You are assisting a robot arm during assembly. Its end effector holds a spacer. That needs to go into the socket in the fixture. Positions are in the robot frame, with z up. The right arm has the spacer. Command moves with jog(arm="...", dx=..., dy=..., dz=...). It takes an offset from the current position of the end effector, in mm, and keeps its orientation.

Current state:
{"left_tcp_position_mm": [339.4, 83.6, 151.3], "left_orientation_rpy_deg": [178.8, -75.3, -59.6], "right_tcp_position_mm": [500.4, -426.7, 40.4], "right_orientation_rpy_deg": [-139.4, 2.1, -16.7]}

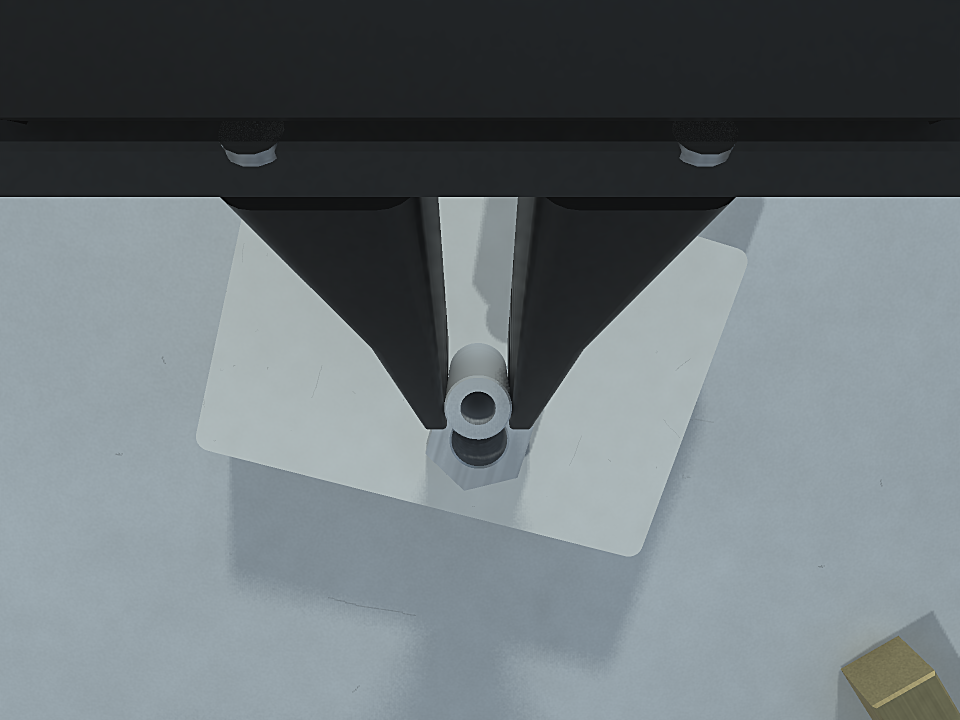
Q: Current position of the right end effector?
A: [500.4, -426.7, 40.4]
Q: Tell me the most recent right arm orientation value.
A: [-139.4, 2.1, -16.7]
